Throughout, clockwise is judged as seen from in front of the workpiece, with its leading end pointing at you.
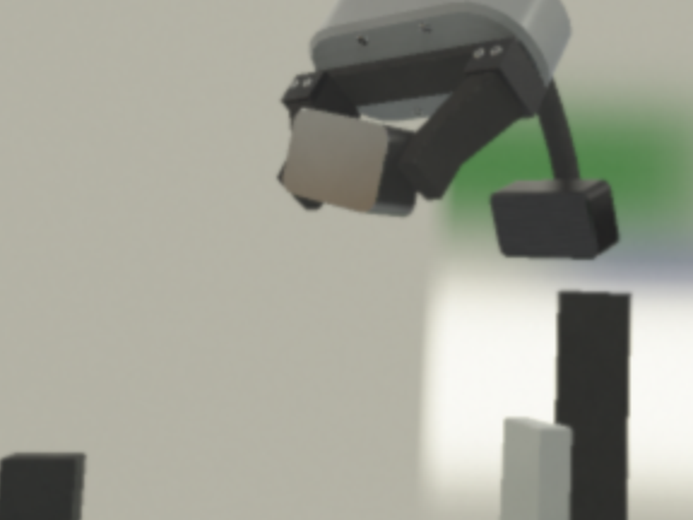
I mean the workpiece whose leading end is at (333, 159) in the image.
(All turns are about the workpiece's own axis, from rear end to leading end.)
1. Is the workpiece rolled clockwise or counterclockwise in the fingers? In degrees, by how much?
clockwise, 15°
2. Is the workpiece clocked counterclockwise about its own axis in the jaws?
no
